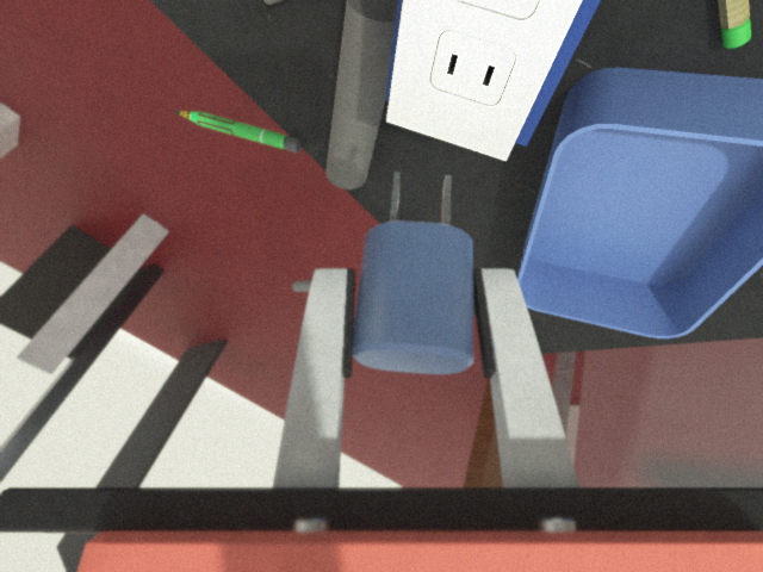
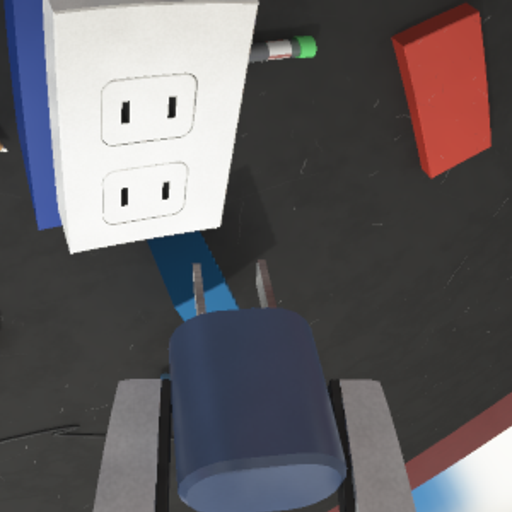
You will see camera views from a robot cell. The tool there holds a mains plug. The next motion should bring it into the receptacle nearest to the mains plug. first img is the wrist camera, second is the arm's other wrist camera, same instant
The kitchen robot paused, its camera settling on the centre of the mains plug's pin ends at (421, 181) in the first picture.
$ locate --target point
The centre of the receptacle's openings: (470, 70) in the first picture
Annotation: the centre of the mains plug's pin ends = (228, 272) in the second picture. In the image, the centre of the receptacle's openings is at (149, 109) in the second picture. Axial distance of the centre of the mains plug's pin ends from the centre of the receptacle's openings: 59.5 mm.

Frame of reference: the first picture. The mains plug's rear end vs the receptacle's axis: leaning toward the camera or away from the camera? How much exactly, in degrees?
Away, 3°
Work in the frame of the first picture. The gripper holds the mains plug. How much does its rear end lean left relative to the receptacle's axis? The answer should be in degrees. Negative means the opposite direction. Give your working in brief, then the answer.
Leading end at (421, 181)
30 mm back along its center line: (415, 285)
If it were straight, that would be at (382, 271)
The difference has a component of 36.0 px right
At about 4.48 px/mm, that's 36.0 / 4.48 = 8.0 mm
Its rear end leans asin(8.0 / 30) = 15° that way, so its leading end points left
So: -15
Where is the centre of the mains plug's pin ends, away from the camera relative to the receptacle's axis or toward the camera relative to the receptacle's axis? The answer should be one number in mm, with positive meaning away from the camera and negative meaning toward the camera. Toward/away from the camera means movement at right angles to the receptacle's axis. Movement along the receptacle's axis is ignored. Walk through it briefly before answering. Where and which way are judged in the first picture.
The first picture: leading end at (421, 181), receptacle at (470, 70)
The second picture: leading end at (228, 272), receptacle at (149, 109)
Let g be the gap along the axis, d the offset away from the first picture's camera, and s the offset to the right in the first picture
s ≈ -0.2 mm
In the first picture it looks 27.2 mm out along the axis: 0.51 g + 0.86 d = 27.2
In the second picture it looks 35.4 mm out along the axis: 0.55 g - 0.7 d - 0.46 s = 35.4
Solving: g = 59.5 mm, d = -3.7 mm
So: -3.7
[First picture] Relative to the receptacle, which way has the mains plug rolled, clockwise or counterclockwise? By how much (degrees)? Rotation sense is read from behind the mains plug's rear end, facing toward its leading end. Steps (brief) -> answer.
Across its leading end, its midline runs from (394, 179) to (449, 182)
Matched to the receptacle, that would run from (394, 177) to (449, 184)
So it's rolled about 6° counterclockwise
So: Counterclockwise, 6°
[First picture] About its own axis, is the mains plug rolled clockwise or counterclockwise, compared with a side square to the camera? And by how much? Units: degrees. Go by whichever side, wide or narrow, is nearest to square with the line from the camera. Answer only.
Clockwise, 2°
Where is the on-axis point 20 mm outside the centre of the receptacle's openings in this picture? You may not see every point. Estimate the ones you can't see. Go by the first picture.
(455, 104)
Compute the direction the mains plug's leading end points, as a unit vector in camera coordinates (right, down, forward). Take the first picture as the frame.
[0.09, -0.89, 0.44]
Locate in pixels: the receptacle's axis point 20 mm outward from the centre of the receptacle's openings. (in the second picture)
(171, 149)
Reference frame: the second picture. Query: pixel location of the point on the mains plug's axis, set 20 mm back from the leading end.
(241, 347)
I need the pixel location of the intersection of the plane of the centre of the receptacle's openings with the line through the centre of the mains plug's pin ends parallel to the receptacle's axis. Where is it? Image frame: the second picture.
(148, 120)
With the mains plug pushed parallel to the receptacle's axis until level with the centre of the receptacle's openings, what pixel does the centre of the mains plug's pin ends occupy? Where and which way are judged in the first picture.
(473, 60)
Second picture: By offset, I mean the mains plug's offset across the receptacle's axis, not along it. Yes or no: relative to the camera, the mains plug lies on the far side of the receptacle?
Yes
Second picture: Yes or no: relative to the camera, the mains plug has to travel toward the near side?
Yes
